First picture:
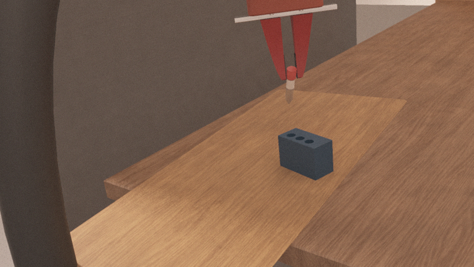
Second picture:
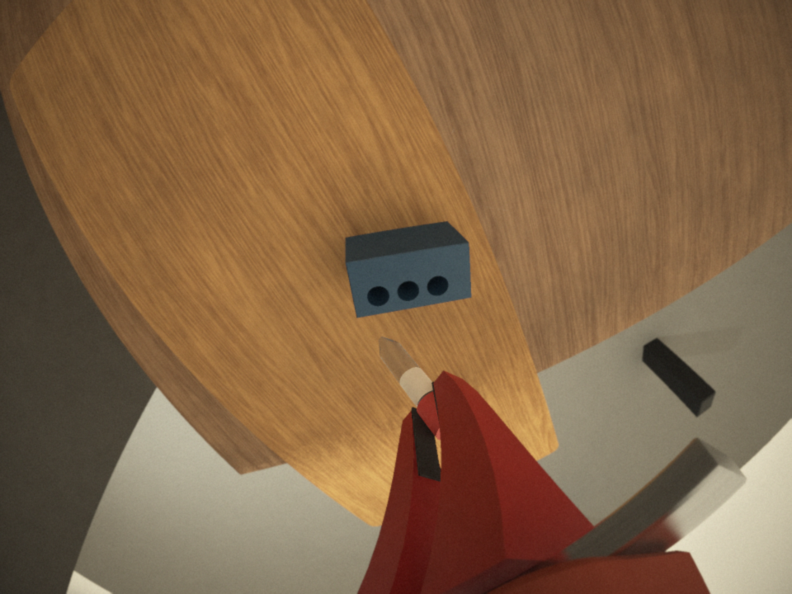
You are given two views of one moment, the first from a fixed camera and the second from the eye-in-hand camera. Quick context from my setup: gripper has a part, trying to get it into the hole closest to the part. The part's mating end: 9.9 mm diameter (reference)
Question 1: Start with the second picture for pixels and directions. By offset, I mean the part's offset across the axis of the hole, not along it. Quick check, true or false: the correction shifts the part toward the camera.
False
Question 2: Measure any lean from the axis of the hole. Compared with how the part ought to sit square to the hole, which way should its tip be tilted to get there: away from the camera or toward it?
Away from the camera
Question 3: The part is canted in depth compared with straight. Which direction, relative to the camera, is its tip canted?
Toward the camera
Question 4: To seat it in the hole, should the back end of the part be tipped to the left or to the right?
left
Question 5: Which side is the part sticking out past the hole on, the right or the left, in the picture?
left
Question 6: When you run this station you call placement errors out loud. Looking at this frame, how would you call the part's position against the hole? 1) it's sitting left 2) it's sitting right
1
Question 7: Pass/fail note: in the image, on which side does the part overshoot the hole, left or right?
Left
